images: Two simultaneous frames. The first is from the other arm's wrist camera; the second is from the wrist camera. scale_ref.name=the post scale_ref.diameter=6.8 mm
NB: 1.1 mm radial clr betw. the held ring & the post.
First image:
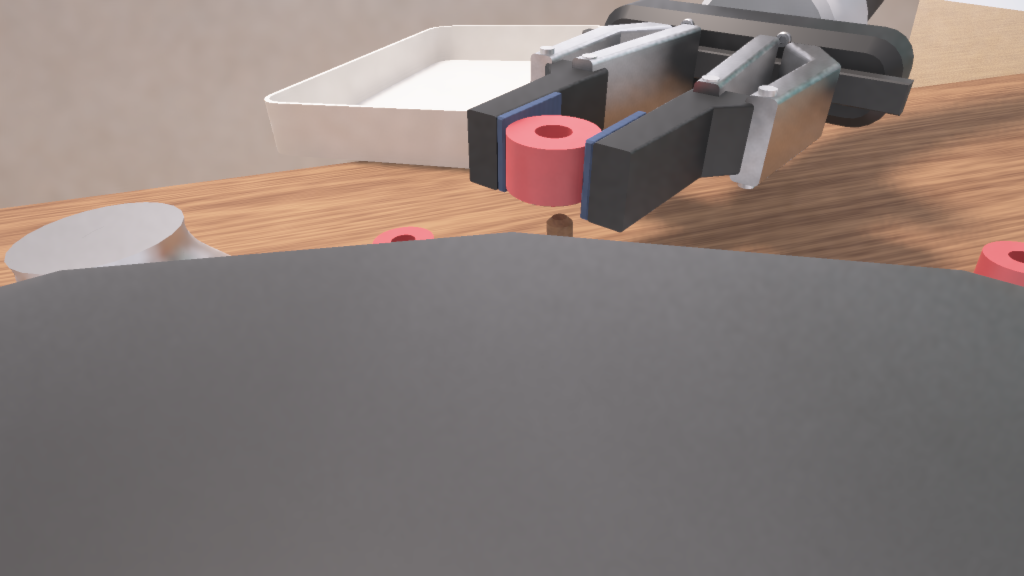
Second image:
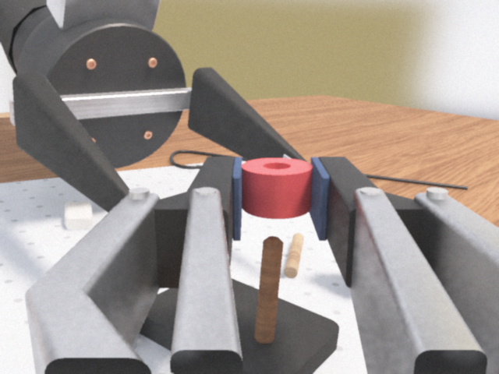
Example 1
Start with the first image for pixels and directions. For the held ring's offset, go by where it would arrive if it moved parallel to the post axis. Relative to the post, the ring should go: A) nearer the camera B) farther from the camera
B
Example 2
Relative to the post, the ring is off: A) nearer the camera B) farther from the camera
A
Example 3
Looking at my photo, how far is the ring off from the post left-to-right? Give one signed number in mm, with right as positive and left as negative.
-1.9 mm
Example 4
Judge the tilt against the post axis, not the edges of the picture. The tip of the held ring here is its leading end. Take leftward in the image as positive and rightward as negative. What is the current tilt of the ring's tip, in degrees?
3°
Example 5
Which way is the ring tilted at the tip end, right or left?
Left
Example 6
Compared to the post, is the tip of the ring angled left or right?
Left.
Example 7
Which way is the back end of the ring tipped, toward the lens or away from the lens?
Toward the lens
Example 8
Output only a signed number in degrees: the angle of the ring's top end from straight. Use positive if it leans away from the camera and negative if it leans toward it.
-3
